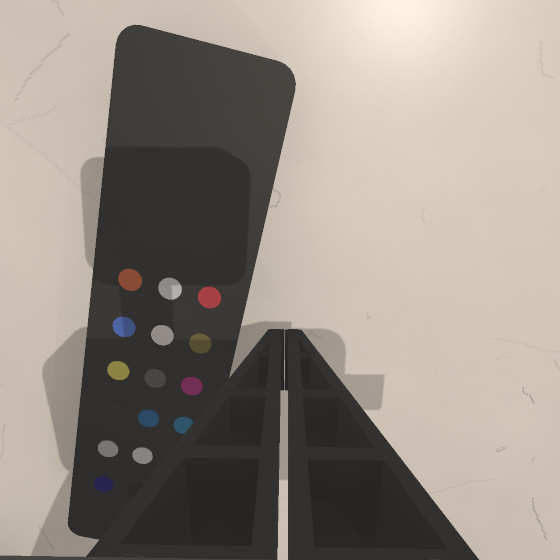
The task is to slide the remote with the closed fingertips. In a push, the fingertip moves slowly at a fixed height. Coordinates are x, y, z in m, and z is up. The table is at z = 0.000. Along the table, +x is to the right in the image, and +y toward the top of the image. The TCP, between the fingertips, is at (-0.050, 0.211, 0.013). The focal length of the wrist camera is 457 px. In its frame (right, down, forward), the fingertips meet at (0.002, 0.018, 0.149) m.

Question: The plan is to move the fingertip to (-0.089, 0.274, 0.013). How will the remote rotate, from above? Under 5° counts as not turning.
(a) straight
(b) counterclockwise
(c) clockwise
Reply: b

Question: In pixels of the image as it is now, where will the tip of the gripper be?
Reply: (145, 135)

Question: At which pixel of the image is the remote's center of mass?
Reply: (167, 332)

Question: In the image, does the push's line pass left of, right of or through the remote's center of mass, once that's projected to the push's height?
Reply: Right of it
